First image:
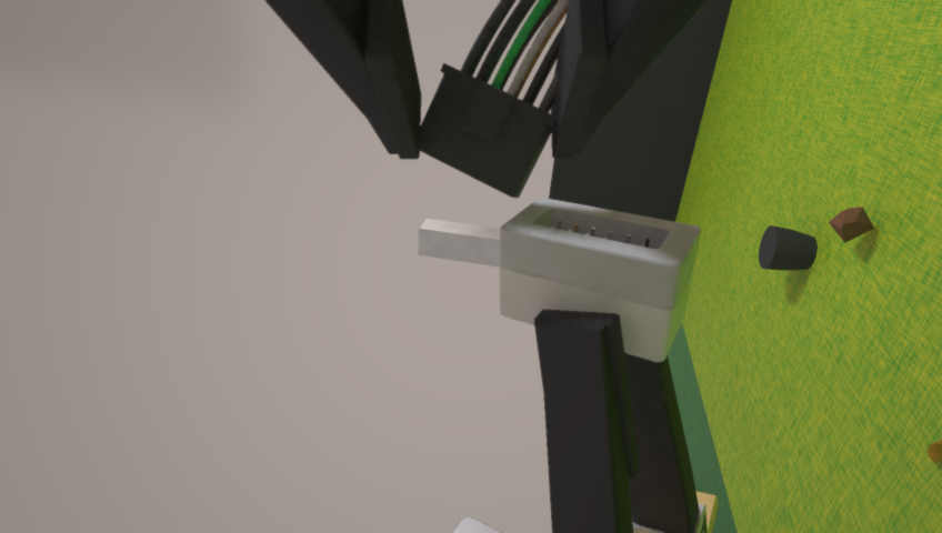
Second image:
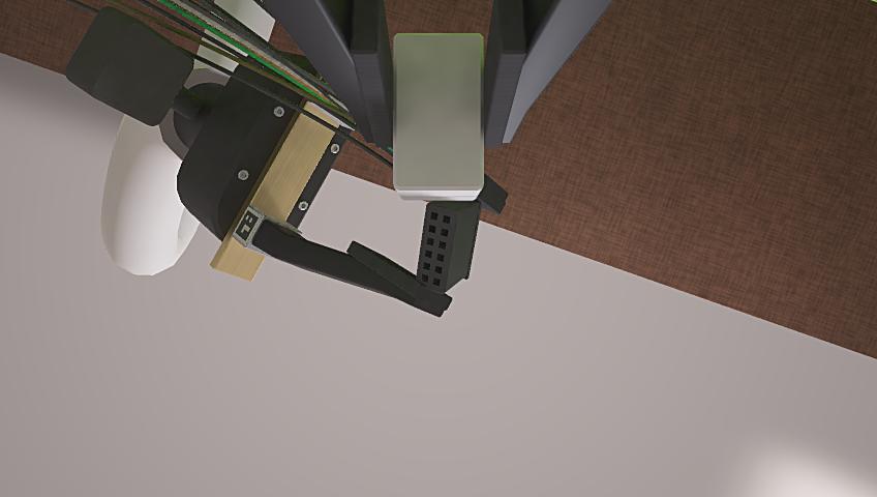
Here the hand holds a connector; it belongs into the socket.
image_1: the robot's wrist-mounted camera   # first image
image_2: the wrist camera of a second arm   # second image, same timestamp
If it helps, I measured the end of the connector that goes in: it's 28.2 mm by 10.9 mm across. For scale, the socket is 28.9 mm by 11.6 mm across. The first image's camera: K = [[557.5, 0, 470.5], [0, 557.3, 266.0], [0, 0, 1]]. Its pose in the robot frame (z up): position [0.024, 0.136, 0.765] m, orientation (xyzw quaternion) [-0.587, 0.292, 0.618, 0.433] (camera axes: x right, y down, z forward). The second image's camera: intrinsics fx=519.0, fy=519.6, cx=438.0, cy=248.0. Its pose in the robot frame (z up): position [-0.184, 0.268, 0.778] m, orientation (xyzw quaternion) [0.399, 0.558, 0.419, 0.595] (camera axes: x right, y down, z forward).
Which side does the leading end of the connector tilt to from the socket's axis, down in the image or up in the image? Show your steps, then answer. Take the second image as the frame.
Leading end at [435, 249]
20 mm back along its center line: [459, 235]
If it were straight, that would be at [435, 250]
The difference has a component of 15.3 px up in the image
At about 2.86 px/mm, that's 15.3 / 2.86 = 5.3 mm
Its back end leans asin(5.3 / 20) = 15° that way, so its leading end points down in the image
So: down

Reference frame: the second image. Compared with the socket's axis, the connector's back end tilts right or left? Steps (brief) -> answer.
Leading end at [435, 249]
20 mm back along its center line: [459, 235]
If it were straight, that would be at [435, 250]
The difference has a component of 24.1 px right
At about 2.86 px/mm, that's 24.1 / 2.86 = 8.4 mm
Its back end leans asin(8.4 / 20) = 25° that way, so its leading end points left
So: right

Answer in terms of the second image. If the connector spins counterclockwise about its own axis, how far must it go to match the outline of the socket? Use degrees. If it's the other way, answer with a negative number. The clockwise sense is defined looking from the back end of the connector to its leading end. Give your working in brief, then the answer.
Across its leading end, its midline runs from [429, 290] to [442, 206]
Matched to the socket, that would run from [438, 292] to [432, 205]
So it's rolled about 13° counterclockwise
So: -13

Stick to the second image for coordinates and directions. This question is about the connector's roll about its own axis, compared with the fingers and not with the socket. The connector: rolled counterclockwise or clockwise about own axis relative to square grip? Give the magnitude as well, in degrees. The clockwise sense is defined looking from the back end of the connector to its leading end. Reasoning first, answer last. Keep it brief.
Across its leading end, its midline runs from [429, 290] to [442, 206]
Square in the fingers, that would run from [421, 286] to [450, 210]
So it's rolled about 12° clockwise
So: 12° clockwise

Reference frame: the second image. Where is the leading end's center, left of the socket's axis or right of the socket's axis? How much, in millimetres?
1.0 mm left

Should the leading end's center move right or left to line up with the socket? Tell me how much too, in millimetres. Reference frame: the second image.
1.0 mm right

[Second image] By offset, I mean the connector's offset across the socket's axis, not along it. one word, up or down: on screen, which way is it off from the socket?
down

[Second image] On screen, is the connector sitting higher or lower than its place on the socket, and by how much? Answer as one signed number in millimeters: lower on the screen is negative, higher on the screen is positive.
-34.8 mm
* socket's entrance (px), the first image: [600, 226]
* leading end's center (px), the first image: [465, 173]
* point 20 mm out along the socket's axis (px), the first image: [609, 139]
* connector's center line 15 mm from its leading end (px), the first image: [492, 116]
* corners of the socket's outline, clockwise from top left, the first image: [531, 223], [551, 207], [671, 230], [658, 250]
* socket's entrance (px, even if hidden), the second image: [438, 133]
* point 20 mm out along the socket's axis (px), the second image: [438, 147]
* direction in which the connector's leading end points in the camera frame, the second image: [-0.42, 0.25, -0.87]
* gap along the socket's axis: 7.6 mm
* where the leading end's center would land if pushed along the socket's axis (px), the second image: [435, 249]
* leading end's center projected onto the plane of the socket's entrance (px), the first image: [466, 201]

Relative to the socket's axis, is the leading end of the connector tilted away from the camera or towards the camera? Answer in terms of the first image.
towards

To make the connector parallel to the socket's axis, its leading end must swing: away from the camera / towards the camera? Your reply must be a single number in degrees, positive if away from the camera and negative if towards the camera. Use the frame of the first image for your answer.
18

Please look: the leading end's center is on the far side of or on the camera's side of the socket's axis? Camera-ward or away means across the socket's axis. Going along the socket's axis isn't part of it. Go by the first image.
far side

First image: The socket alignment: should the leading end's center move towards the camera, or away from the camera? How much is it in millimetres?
13.4 mm towards
